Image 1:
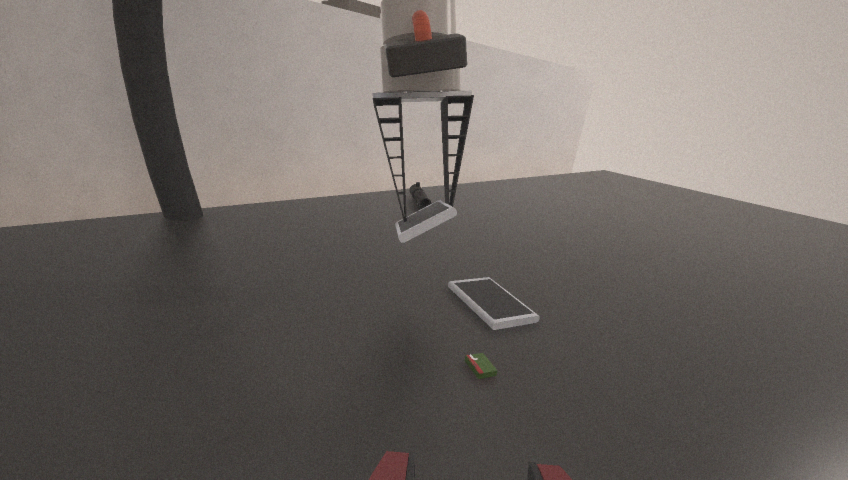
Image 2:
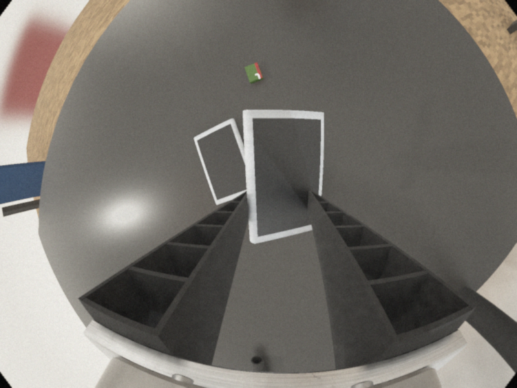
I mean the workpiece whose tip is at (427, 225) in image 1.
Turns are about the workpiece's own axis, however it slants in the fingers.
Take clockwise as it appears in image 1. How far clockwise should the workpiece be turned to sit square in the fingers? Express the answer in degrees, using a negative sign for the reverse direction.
24
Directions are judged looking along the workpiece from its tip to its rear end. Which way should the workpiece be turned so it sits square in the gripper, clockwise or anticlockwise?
clockwise
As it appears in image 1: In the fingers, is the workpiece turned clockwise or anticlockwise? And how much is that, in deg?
anticlockwise, 24 degrees
